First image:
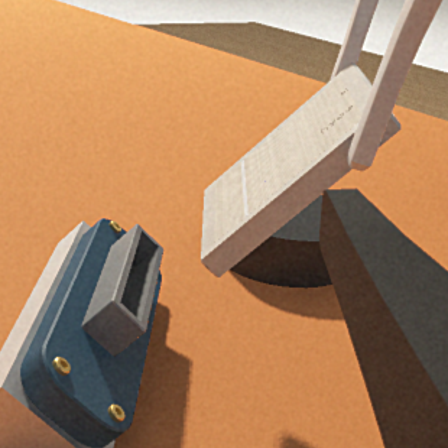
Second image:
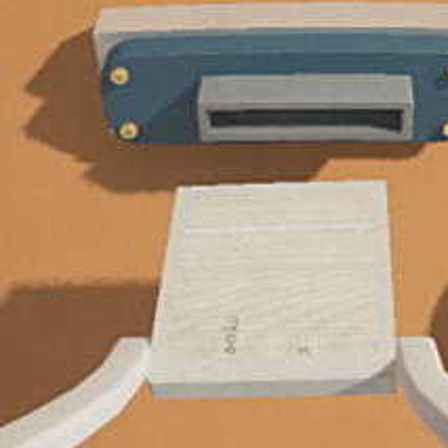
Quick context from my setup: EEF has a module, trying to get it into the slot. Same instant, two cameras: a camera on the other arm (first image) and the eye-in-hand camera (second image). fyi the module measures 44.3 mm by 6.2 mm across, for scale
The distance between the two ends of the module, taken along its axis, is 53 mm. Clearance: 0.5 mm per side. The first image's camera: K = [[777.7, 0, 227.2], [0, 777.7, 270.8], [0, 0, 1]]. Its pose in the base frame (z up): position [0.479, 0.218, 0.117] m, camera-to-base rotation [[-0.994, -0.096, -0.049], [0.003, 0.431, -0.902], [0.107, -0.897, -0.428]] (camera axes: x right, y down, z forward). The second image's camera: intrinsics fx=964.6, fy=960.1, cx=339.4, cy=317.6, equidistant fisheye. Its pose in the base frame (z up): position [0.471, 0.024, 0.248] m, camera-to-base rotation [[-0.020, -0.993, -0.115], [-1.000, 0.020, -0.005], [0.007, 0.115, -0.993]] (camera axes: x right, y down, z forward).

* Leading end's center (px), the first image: (209, 231)
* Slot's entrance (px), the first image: (141, 271)
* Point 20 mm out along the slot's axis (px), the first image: (196, 225)
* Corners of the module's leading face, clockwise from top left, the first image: (204, 194), (215, 206), (214, 276), (200, 262)
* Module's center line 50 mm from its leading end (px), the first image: (364, 100)
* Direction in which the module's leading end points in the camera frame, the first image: [-0.74, 0.60, 0.30]
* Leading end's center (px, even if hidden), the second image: (282, 192)
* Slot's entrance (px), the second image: (304, 121)
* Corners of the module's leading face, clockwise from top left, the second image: (182, 187), (381, 181), (381, 197), (185, 204)
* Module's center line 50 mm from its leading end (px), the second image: (272, 374)
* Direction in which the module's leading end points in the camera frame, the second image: [-0.01, -0.75, 0.67]
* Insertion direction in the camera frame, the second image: [-0.01, -0.75, 0.67]
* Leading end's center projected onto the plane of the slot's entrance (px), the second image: (285, 129)
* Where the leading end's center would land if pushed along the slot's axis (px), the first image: (145, 284)
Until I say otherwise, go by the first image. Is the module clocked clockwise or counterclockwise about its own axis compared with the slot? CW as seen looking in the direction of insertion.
Counterclockwise
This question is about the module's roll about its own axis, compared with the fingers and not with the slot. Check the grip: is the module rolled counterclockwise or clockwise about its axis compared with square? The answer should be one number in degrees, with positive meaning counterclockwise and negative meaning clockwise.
2
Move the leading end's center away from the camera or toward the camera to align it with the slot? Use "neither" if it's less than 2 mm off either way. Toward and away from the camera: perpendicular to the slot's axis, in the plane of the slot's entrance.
Away
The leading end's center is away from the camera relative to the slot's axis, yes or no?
No
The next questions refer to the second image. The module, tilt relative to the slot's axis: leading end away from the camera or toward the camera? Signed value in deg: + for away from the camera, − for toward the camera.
0
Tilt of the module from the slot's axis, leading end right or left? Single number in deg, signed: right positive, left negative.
0
